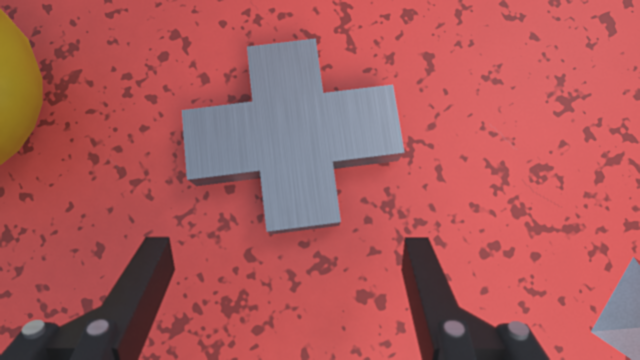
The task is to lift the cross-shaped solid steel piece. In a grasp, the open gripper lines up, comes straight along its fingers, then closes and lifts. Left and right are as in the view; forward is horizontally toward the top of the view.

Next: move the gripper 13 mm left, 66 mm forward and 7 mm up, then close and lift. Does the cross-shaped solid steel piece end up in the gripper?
No.

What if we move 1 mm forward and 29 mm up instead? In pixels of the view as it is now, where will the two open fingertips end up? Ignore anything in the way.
[139, 243] and [421, 244]
